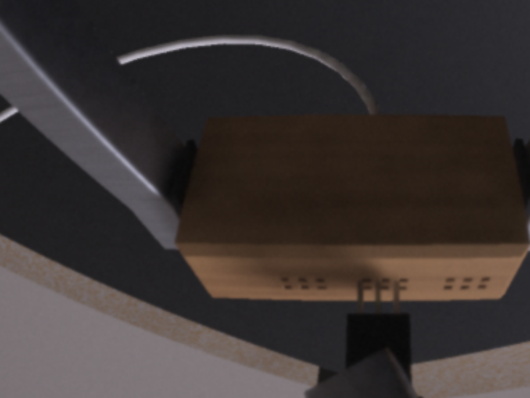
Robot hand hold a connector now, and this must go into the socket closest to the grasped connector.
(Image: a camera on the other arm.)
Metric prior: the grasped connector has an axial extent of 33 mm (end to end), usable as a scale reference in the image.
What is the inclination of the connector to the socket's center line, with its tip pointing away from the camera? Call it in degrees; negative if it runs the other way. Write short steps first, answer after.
Tip at (378, 285)
10 mm back along its center line: (378, 334)
If it were straight, that would be at (378, 333)
The difference has a component of 0.2 px farther from the camera
At about 1.72 px/mm, that's 0.2 / 1.72 = 0.1 mm
Its tail end leans asin(0.1 / 10) = 1° that way, so its tip points closer to the camera
Final answer: -1
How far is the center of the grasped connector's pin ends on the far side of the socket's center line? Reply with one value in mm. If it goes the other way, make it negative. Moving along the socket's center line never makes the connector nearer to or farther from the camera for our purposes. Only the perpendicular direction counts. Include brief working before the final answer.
Tip at (378, 285), socket at (385, 284)
Gap along the axis ≈ 0.2 mm
Pushed straight in, it lands at (378, 284)
Its miss has a component of 0.1 px closer to the camera
Scale that way ≈ 2.12 px/mm
Offset = 0.1 / 2.12 = 0.0 mm
Final answer: 0.0
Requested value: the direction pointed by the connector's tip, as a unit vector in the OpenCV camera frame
[0.00, -0.84, 0.55]
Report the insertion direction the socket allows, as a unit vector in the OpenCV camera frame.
[0.00, -0.83, 0.56]
